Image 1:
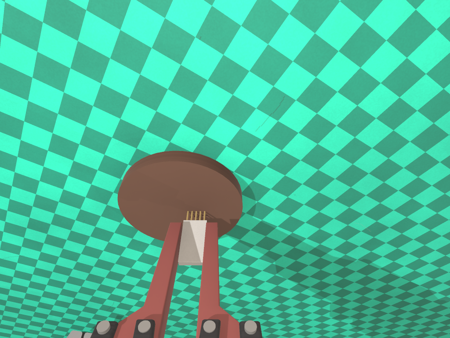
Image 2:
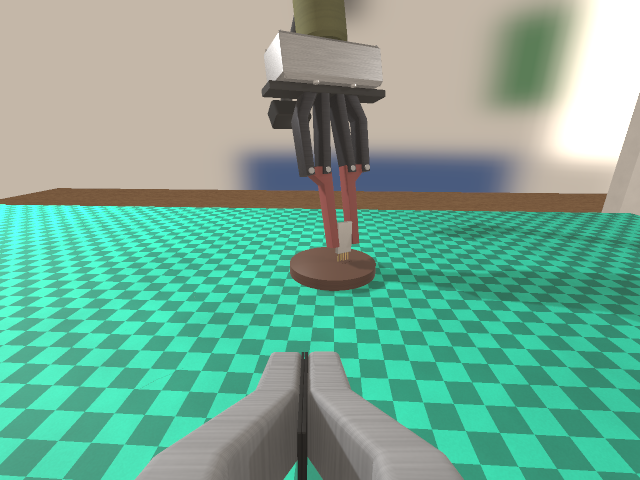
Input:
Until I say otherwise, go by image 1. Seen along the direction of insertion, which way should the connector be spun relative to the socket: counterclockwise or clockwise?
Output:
It should be spun counterclockwise.
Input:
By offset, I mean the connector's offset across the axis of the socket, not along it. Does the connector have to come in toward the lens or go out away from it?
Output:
out
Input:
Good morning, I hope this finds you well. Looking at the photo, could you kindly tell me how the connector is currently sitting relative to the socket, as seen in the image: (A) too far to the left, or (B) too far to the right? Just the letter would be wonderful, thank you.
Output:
A
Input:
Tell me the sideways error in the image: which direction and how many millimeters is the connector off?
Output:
Left, 2 mm
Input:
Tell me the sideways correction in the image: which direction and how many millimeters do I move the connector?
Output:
Right, 2 mm
